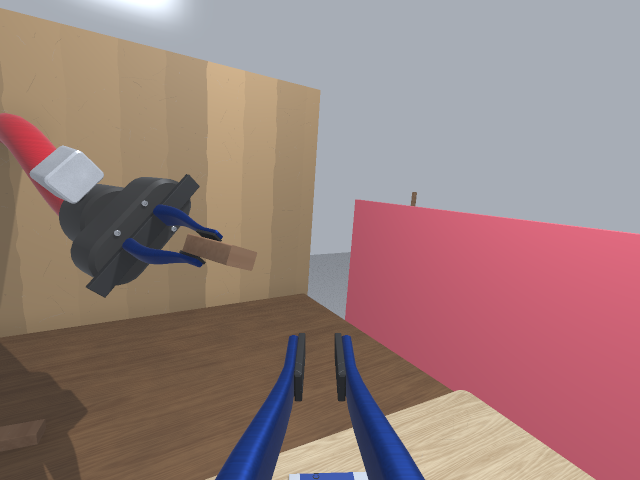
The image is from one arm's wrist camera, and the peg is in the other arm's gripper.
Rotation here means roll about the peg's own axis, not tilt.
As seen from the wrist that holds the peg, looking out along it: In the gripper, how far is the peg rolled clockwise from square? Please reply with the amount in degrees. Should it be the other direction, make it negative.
23.2
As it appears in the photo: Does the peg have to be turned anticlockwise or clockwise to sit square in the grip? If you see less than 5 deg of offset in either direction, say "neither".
Clockwise
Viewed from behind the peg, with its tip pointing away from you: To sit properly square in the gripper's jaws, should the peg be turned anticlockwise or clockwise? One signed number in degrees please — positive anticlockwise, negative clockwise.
23.2
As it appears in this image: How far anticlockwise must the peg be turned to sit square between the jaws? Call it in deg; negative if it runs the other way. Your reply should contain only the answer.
-23.2
